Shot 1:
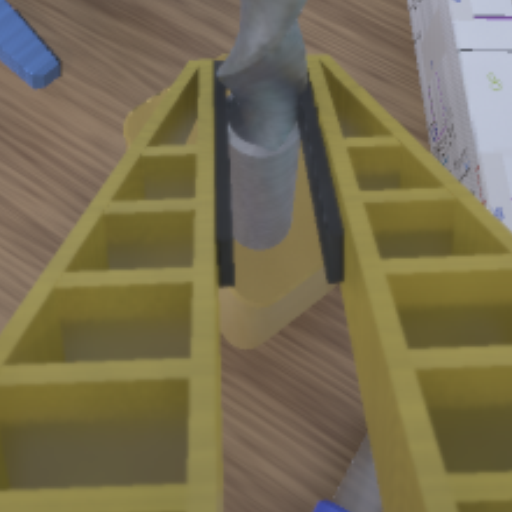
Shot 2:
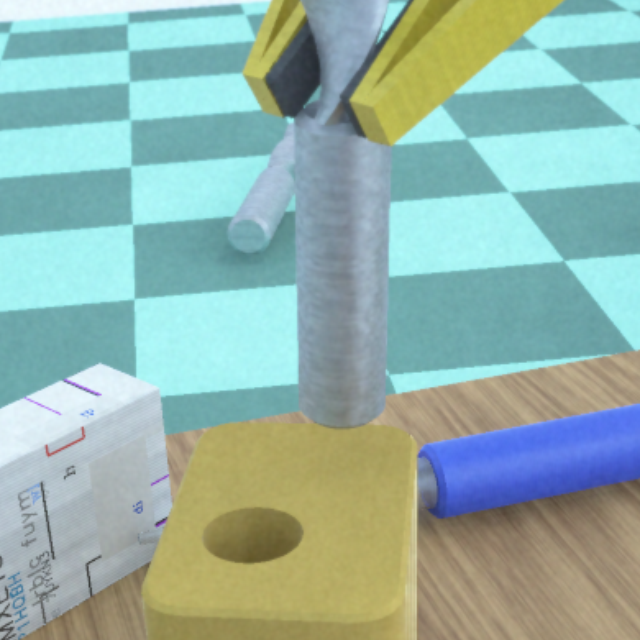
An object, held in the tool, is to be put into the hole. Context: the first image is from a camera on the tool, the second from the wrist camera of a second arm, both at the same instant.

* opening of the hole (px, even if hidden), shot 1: [239, 130]
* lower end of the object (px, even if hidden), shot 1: [258, 219]
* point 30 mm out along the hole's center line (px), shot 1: [247, 61]
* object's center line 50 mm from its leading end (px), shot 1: [261, 92]
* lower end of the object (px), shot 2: [341, 410]
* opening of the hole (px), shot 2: [252, 534]
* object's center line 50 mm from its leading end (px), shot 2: [343, 55]
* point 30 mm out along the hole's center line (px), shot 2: [237, 327]
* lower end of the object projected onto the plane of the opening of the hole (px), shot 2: [343, 462]
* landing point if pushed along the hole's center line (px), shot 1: [255, 233]
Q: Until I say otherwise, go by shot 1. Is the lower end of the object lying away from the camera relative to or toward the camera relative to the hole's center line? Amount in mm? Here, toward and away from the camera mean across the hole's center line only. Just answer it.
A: toward, 20.8 mm
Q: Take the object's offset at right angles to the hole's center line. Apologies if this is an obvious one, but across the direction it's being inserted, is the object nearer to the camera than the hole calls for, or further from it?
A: nearer
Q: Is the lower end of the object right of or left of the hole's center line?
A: right
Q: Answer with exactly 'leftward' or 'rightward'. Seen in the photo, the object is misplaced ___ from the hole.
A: rightward
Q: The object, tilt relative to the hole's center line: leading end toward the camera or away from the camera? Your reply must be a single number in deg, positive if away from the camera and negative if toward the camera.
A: -1
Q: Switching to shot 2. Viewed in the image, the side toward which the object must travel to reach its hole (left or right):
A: Left
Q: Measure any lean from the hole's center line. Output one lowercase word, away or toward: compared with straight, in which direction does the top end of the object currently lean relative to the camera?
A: toward
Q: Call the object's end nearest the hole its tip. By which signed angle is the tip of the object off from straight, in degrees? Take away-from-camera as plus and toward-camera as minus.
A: +3°
